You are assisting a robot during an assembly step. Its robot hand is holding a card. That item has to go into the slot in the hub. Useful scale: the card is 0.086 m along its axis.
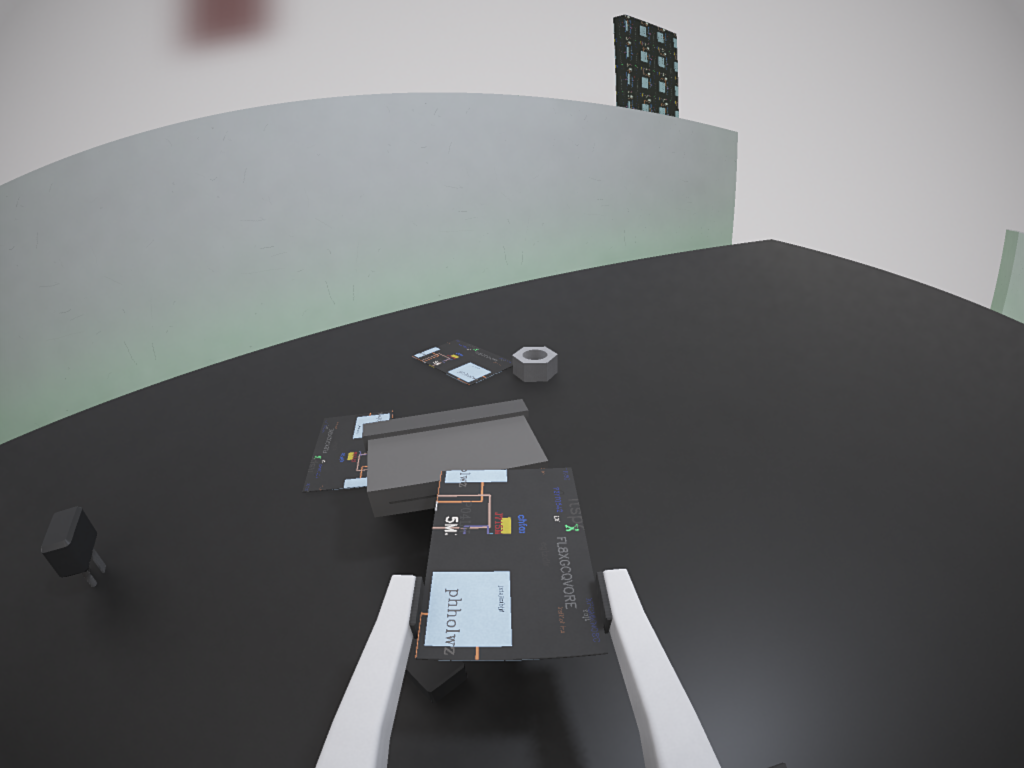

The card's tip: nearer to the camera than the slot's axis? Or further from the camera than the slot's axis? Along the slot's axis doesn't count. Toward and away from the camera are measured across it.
Nearer

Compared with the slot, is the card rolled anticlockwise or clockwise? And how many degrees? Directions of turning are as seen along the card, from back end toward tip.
Clockwise, 1°

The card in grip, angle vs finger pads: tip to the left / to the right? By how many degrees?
0°

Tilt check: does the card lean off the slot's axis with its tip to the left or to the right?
Right

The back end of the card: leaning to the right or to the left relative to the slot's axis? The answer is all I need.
Left

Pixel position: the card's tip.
x=506, y=470

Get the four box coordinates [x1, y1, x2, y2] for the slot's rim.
[391, 481, 509, 503]

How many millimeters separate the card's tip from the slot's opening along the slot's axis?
7.2 mm

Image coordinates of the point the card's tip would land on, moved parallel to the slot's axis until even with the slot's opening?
x=502, y=460
